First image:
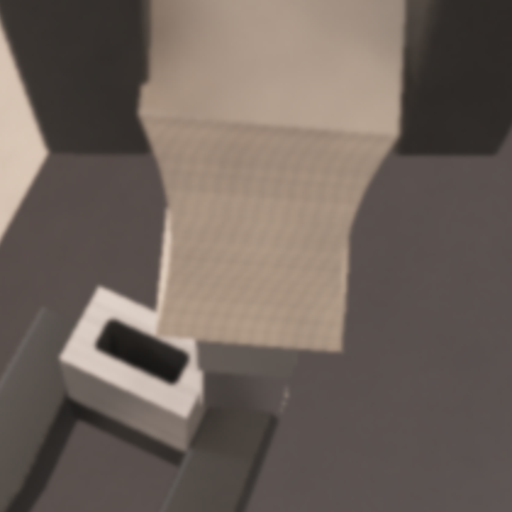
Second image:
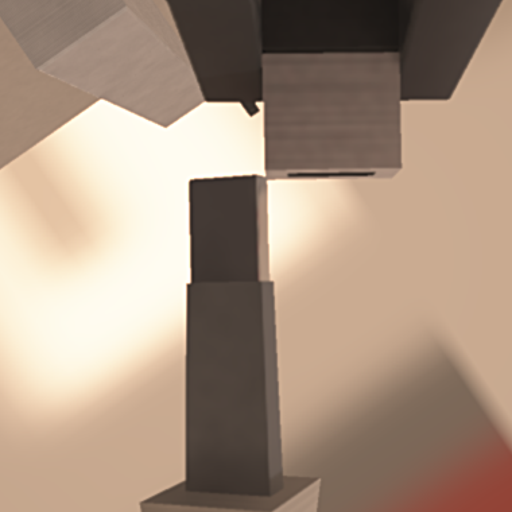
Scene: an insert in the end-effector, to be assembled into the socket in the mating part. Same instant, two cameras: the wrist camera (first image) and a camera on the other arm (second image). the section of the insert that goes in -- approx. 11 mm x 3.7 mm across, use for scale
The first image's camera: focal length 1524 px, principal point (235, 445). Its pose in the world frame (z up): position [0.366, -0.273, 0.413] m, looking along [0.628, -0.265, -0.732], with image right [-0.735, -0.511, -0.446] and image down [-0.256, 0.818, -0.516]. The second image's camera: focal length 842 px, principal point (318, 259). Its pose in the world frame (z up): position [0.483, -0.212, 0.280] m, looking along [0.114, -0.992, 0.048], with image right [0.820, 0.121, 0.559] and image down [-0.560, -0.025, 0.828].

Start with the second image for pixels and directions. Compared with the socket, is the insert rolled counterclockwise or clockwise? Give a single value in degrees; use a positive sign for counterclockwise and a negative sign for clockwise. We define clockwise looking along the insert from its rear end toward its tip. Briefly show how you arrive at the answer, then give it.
Across its tip, its midline runs from (194, 179) to (261, 175)
Matched to the socket, that would run from (190, 178) to (264, 176)
So it's rolled about 21° counterclockwise
Answer: 21
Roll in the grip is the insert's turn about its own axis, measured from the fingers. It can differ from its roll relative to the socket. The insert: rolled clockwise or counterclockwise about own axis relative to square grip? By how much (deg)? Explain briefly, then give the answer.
Across its tip, its midline runs from (194, 179) to (261, 175)
Square in the fingers, that would run from (196, 180) to (260, 174)
So it's rolled about 5° clockwise
Answer: clockwise, 5 deg
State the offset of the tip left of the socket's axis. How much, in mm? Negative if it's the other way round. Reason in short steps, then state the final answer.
Tip at (227, 177), socket at (331, 174)
Gap along the axis ≈ 0.2 mm
Pushed straight in, it lands at (227, 176)
Its miss has a component of 103.7 px left
Scale that way ≈ 7.05 px/mm
Offset = 103.7 / 7.05 = 14.7 mm
Answer: 14.7
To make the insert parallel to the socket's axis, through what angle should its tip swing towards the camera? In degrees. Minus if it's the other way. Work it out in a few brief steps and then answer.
Tip at (227, 177)
30 mm back along its center line: (232, 389)
If it were straight, that would be at (231, 389)
The difference has a component of 0.0 px towards the camera
At about 1.02 px/mm, that's 0.0 / 1.02 = 0.0 mm
Its rear end leans asin(0.0 / 30) = 0° that way
Answer: 0
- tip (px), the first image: (242, 396)
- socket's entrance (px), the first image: (142, 351)
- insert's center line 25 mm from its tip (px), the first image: (249, 326)
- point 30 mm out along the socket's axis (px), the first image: (134, 258)
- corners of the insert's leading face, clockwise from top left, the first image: (204, 380), (283, 387), (281, 412), (202, 406)
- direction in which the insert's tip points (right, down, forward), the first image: [-0.02, 0.29, 0.96]
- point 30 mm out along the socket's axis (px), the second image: (335, 386)
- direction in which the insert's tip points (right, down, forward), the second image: [-0.02, -1.00, 0.02]
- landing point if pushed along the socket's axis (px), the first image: (242, 397)
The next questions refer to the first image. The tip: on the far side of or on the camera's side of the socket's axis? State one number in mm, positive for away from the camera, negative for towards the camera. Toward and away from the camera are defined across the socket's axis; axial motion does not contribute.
-6.4
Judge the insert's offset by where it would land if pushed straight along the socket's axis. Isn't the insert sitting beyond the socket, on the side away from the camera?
No
